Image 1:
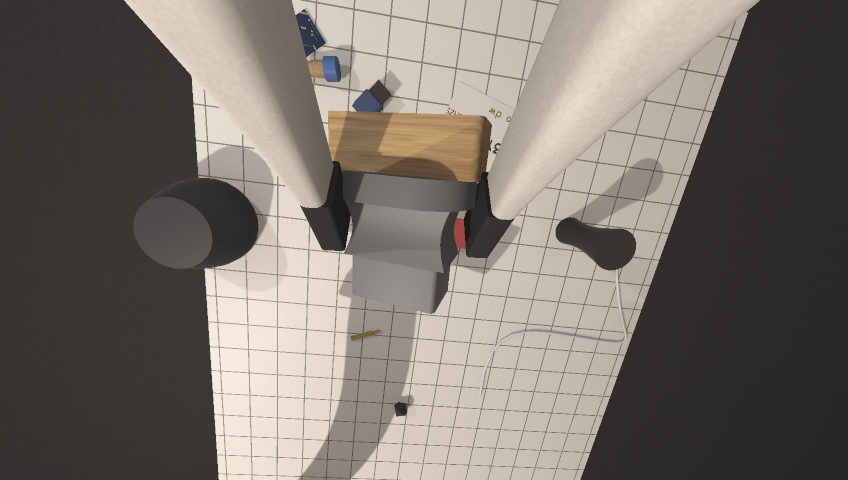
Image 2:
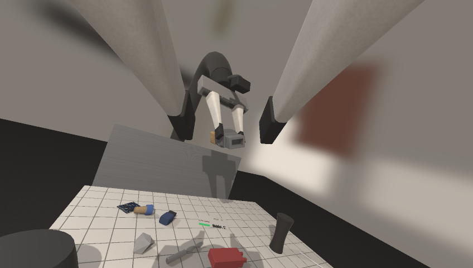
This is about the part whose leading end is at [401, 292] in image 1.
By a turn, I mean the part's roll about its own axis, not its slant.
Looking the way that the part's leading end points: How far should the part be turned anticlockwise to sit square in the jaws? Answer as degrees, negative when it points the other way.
22
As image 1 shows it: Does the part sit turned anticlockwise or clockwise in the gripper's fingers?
Clockwise
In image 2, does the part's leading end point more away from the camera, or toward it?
Toward
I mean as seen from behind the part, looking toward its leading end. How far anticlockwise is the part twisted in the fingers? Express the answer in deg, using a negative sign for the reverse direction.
-22
